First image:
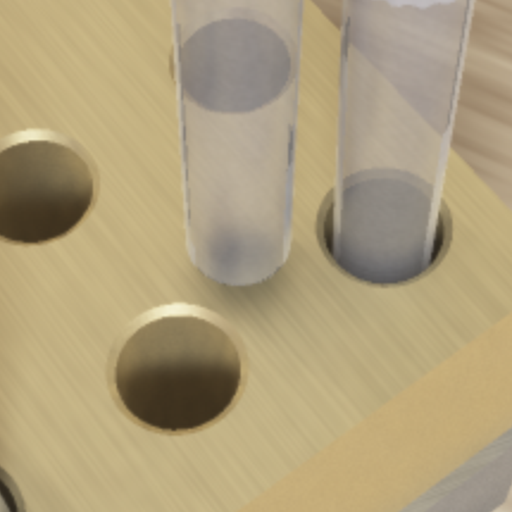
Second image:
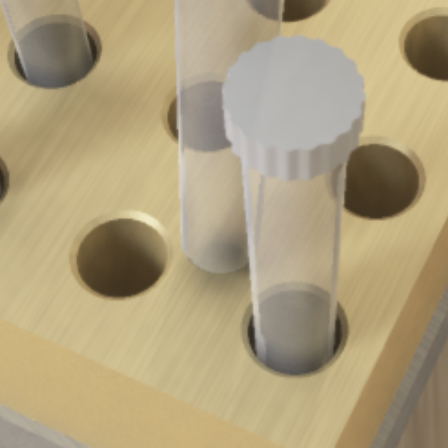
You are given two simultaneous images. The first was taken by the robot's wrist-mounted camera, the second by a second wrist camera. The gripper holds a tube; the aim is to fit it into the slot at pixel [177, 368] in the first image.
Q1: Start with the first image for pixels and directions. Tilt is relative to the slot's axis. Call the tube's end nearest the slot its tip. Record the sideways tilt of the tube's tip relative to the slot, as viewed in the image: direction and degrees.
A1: Left, 3°

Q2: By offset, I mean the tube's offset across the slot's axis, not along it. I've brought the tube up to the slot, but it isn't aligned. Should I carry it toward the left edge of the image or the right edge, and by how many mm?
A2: The left edge, 9.5 mm

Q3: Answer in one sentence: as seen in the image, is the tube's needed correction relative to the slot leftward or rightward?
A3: Its needed correction is leftward.

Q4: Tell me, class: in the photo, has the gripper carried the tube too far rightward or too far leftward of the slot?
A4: It has carried it too far rightward.

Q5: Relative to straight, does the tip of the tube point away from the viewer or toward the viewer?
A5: toward

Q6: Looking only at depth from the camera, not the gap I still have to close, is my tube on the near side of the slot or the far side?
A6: It's on the far side.

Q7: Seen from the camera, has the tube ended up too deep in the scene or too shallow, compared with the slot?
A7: Too deep
